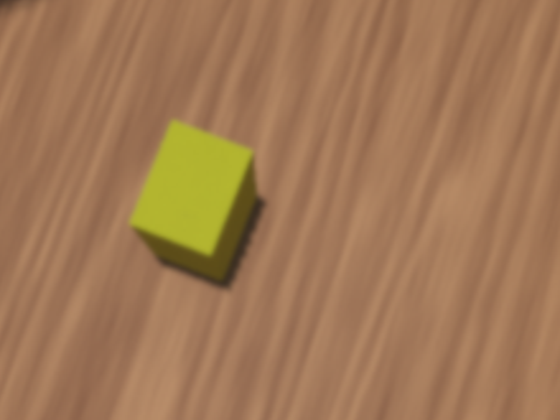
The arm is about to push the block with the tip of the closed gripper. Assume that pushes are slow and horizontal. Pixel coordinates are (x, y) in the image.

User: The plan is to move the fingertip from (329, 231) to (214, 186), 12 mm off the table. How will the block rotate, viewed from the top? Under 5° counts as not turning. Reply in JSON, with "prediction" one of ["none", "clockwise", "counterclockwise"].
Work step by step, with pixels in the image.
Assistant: In the image, it goes mostly left.
The center of mass is at (199, 207). Projected to the push's height, it's at (201, 213).
The push's line passes above the center of mass.
Pushing left, above the center of mass, turns it counterclockwise.
Answer: {"prediction": "counterclockwise"}
